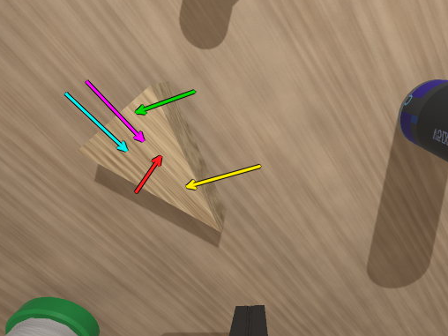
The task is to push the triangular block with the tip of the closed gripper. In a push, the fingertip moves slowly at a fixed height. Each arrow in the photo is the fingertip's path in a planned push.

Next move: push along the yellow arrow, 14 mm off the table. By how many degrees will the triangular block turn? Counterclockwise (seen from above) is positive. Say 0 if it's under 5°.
-30

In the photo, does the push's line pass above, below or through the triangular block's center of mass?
Below it

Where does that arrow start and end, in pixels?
From [259, 166] to [187, 186]
